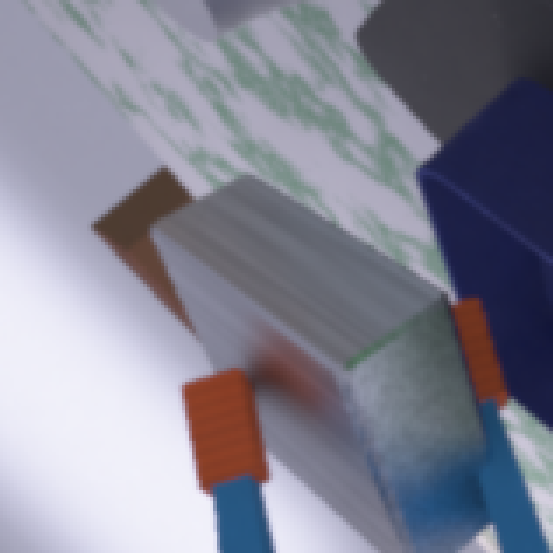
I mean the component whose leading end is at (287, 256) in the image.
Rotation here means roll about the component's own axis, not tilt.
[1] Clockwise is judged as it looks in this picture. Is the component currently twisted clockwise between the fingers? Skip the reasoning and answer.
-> no
